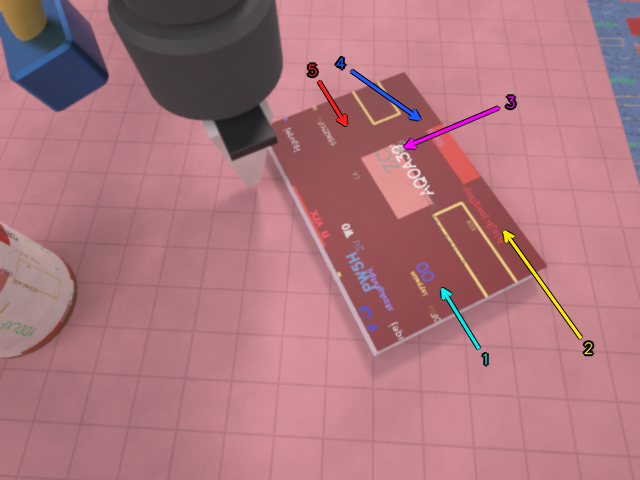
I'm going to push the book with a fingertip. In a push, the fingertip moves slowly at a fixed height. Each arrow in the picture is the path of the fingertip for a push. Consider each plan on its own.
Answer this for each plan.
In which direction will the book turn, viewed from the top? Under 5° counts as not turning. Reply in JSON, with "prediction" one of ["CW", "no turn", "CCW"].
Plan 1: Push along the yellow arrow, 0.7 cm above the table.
{"prediction": "CCW"}
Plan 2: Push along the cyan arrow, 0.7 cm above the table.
{"prediction": "no turn"}
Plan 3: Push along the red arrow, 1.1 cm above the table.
{"prediction": "no turn"}
